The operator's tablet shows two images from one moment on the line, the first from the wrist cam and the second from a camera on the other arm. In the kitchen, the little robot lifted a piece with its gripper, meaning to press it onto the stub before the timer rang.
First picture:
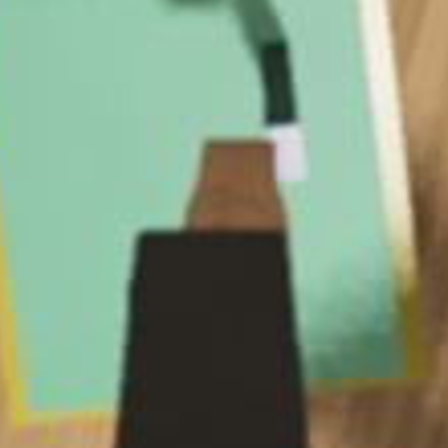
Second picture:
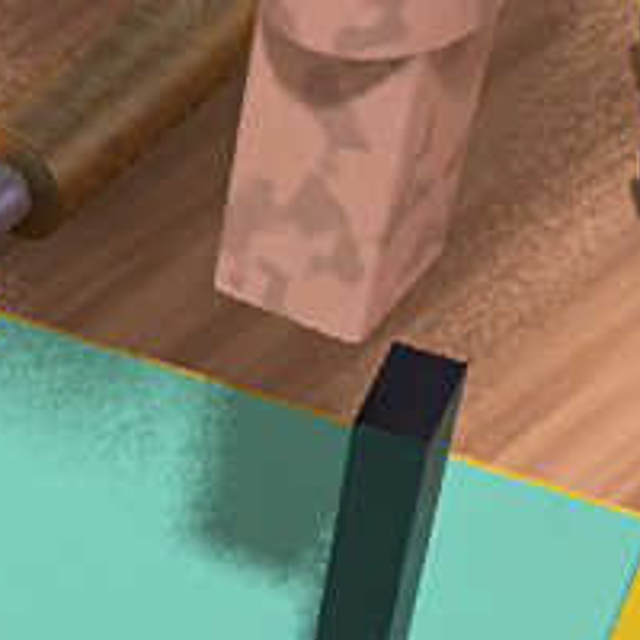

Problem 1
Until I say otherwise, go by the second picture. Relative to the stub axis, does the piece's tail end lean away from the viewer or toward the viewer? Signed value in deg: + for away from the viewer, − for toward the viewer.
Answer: 9
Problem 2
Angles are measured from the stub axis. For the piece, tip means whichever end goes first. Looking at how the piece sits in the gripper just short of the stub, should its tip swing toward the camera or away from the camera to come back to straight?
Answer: Its tip should swing 9° away from the camera.
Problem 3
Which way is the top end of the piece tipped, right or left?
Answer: It's tipped right.
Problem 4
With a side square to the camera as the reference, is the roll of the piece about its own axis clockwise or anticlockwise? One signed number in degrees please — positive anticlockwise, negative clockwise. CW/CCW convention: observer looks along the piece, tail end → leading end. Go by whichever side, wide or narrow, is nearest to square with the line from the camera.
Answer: -20
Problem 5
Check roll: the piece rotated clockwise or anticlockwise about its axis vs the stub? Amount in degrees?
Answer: Clockwise, 7 degrees
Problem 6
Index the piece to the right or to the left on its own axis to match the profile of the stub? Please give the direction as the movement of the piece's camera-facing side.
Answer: Right
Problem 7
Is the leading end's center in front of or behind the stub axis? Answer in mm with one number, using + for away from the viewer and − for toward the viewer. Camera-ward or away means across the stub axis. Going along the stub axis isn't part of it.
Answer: 1.2
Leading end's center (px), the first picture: [239, 186]
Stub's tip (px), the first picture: [284, 154]
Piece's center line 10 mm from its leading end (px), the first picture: [237, 214]
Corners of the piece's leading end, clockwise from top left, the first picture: [202, 136], [276, 138], [276, 235], [201, 234]
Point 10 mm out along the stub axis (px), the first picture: [288, 191]
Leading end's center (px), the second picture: [328, 270]
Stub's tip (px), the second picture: [411, 392]
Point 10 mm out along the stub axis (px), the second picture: [437, 261]
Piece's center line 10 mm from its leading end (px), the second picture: [359, 113]
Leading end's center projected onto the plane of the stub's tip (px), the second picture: [314, 362]
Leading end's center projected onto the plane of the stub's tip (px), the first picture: [239, 159]
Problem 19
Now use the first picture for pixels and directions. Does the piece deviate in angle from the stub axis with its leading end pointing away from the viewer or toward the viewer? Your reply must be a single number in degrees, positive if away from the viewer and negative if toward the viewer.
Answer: 9
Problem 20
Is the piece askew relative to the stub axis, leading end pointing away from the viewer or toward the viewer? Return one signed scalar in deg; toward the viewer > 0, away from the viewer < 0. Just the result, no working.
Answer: -9
